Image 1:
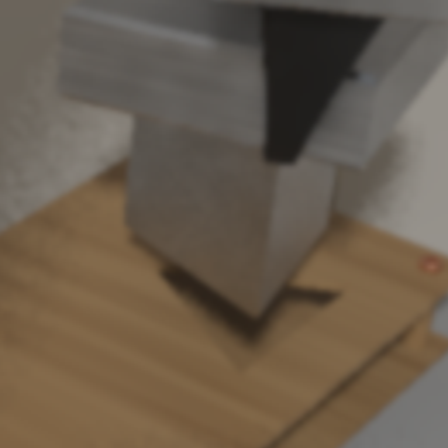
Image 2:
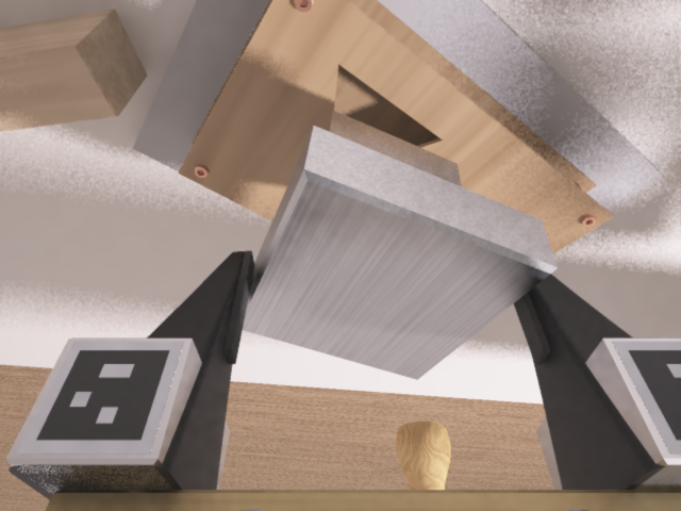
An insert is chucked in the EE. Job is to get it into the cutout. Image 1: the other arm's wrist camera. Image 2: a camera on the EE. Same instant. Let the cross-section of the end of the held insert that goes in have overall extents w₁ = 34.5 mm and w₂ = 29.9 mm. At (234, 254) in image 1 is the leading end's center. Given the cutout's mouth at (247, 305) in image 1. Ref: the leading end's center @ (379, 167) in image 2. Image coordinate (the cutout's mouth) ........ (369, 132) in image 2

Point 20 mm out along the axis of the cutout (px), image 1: (262, 200)
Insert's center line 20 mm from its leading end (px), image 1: (250, 142)
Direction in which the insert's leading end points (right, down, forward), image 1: [-0.05, 0.80, 0.60]
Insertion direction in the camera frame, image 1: [-0.03, 0.78, 0.63]
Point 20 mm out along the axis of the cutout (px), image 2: (370, 177)
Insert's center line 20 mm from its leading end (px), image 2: (378, 219)
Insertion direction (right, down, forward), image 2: [0.04, -0.74, 0.67]
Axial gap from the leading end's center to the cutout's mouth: 11 mm
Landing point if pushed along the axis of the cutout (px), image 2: (378, 143)
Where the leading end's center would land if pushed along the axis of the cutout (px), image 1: (227, 312)
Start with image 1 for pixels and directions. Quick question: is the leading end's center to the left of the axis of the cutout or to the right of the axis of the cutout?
Left
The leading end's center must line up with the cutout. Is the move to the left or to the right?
Right
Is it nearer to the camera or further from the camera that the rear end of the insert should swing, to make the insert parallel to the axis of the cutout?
Nearer
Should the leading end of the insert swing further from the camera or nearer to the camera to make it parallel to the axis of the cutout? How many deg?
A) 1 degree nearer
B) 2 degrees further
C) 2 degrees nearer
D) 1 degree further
B
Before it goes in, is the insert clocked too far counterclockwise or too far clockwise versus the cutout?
counterclockwise
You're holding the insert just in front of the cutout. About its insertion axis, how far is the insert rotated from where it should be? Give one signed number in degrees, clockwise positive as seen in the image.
-13°
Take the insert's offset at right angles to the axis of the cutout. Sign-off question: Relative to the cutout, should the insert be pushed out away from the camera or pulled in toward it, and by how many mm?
Out away from the camera, 3 mm
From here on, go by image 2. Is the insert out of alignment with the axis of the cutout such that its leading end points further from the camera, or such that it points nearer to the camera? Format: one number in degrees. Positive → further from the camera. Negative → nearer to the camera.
+1
